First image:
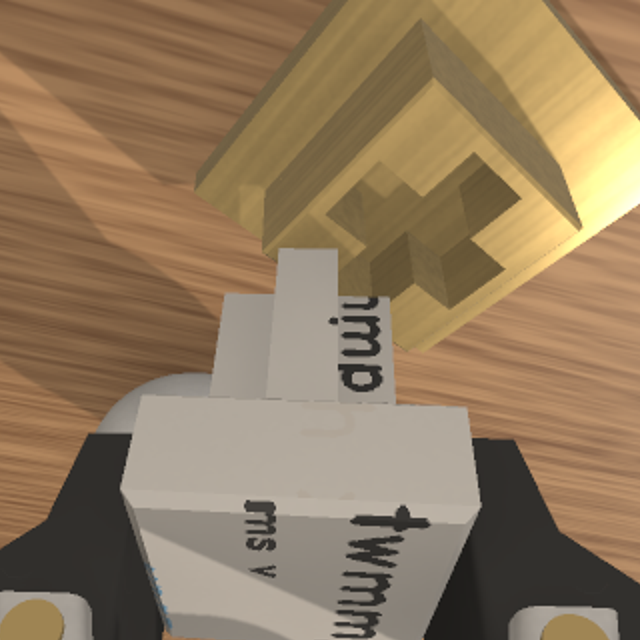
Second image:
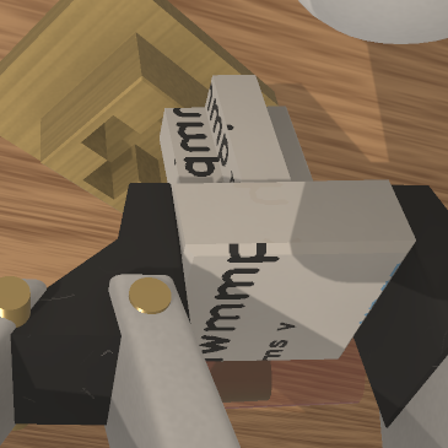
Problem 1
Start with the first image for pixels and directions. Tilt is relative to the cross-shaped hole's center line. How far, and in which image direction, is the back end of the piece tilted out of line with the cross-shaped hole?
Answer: 2° to the left

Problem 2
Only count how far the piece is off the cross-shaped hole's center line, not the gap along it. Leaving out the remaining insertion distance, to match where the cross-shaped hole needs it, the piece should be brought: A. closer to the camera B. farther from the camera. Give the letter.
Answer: A

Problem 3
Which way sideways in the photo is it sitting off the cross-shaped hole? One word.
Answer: left

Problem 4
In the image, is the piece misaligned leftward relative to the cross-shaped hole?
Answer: Yes

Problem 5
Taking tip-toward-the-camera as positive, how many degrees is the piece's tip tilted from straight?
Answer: -2 degrees

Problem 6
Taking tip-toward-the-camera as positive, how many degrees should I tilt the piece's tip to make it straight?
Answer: 2 degrees

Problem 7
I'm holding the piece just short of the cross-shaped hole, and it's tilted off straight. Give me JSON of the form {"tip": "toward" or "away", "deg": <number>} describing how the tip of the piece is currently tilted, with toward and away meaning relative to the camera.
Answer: {"tip": "away", "deg": 2}
